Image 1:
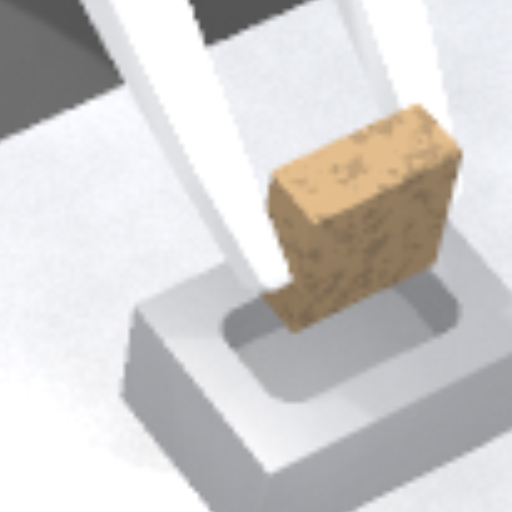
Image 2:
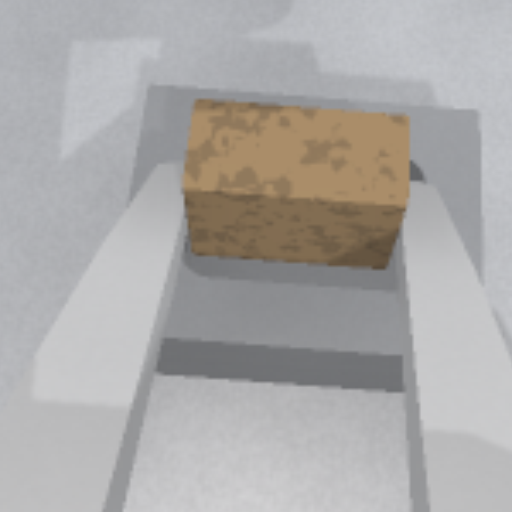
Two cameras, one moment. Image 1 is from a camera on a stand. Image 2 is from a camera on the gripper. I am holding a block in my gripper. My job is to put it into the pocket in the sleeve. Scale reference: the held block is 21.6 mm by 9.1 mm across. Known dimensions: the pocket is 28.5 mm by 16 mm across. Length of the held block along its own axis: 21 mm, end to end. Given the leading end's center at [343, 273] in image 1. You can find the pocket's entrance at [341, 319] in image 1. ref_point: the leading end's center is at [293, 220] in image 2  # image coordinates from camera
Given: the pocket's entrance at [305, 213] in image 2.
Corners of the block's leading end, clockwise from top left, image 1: [249, 282], [393, 213], [437, 263], [292, 334]
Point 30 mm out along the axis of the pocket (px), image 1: [376, 162]
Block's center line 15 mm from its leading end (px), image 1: [360, 194]
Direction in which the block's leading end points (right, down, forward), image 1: [-0.04, 0.56, 0.83]
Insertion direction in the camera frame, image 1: [-0.04, 0.55, 0.83]
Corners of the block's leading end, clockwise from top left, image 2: [202, 173], [390, 188], [387, 270], [191, 254]
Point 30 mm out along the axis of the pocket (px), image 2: [316, 110]
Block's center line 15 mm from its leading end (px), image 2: [297, 172]
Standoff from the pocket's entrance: 5.4 mm
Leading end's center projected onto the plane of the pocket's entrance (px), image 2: [291, 235]
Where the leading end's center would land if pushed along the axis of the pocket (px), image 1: [337, 300]
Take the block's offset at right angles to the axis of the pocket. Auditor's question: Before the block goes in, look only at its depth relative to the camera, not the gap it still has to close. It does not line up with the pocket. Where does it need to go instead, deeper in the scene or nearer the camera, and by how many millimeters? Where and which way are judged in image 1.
Nearer the camera, 2.9 mm
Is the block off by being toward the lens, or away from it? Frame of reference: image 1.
Away from the lens, 2.9 mm.
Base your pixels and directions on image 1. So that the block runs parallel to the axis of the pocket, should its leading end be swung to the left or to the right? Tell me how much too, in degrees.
0°
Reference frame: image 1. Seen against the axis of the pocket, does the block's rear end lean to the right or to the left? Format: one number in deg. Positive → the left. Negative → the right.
0
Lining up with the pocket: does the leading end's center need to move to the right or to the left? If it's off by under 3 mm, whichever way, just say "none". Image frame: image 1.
none
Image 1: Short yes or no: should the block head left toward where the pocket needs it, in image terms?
No
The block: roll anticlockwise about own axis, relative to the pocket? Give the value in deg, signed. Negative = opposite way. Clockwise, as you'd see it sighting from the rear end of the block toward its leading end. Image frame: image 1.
0
